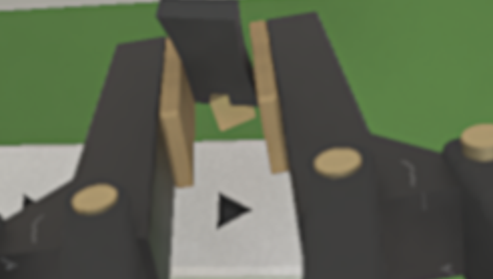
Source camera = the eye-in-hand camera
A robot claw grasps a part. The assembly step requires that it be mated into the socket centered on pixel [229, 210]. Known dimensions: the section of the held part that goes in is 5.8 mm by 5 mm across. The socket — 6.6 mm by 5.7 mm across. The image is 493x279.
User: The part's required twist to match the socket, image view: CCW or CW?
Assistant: CCW
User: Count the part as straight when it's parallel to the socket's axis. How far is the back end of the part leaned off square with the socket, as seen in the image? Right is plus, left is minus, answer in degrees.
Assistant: -1.8°
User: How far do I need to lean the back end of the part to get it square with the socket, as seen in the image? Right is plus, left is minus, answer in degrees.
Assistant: 1.8°
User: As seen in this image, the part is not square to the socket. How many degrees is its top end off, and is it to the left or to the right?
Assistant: 1.8 degrees, to the left
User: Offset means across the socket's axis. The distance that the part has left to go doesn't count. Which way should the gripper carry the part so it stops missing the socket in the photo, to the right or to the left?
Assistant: It should carry it to the left.
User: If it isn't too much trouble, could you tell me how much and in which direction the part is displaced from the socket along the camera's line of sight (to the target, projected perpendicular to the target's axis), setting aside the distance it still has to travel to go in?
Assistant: 10 mm away from the camera
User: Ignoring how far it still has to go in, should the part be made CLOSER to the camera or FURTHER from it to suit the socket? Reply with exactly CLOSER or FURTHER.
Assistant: CLOSER
